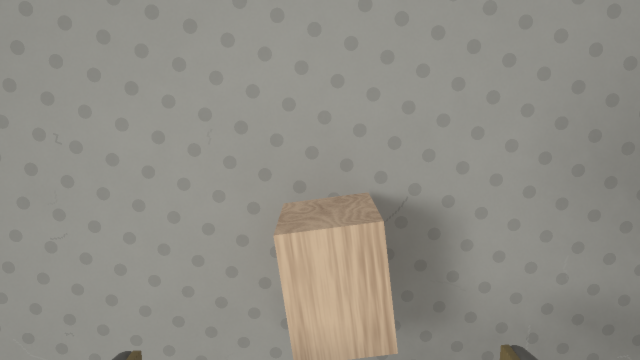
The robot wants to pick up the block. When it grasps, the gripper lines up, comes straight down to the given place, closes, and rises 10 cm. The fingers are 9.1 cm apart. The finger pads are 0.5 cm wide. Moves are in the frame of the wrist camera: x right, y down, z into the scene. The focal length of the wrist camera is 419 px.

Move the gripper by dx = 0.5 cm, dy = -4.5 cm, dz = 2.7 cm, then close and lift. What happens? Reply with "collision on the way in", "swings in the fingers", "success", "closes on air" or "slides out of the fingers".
closes on air
